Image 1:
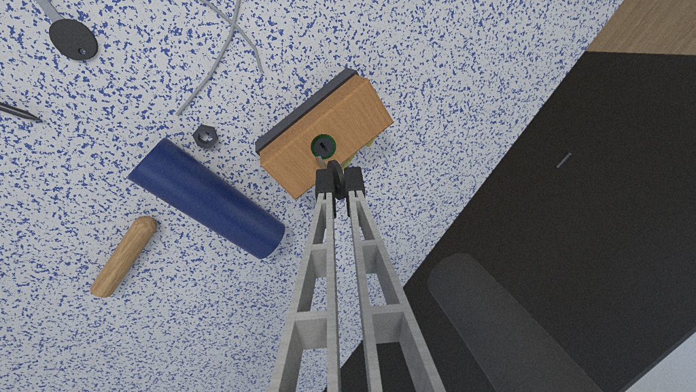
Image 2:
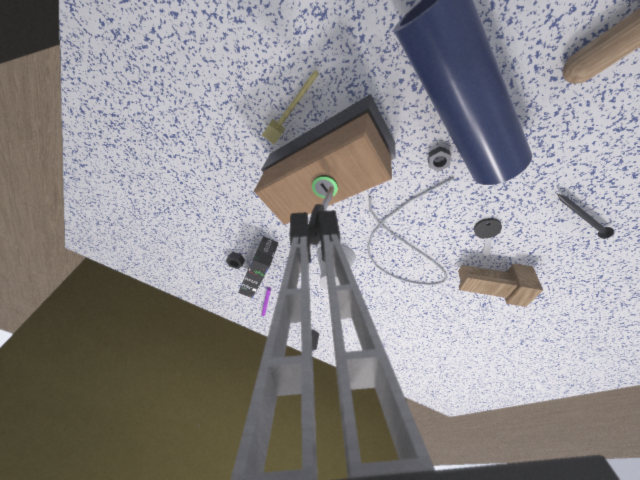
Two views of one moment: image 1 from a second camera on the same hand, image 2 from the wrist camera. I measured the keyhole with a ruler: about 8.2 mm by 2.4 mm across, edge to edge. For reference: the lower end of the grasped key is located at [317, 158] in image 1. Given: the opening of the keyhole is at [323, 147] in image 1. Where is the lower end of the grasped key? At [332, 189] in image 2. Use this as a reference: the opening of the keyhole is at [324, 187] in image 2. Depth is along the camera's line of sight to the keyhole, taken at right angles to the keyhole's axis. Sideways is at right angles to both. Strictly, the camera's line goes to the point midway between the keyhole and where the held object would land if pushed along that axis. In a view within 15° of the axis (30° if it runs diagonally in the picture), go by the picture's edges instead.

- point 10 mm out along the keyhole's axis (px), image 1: [326, 151]
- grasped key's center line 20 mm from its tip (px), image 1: [326, 168]
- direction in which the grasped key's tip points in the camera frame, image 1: [-0.39, -0.45, 0.81]
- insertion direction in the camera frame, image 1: [-0.28, -0.45, 0.85]
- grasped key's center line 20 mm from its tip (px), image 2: [324, 206]
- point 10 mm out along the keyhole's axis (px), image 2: [322, 196]
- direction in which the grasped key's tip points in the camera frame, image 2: [0.27, -0.67, 0.69]
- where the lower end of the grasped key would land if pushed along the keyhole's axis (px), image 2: [334, 183]
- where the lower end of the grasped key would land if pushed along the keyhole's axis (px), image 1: [315, 154]
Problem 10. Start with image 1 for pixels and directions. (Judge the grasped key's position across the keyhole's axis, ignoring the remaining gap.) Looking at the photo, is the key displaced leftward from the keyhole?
Yes
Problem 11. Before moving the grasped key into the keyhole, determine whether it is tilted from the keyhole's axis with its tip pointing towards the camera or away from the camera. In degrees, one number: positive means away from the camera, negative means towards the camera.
-4
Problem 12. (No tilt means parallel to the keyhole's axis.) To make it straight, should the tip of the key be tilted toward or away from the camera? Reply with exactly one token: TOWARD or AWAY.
AWAY
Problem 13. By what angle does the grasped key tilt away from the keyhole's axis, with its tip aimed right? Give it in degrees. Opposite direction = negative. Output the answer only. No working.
-5
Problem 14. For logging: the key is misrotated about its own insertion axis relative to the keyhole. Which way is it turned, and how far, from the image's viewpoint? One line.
clockwise 31 degrees
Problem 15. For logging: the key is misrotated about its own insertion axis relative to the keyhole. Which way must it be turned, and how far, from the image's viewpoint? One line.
counterclockwise 31 degrees
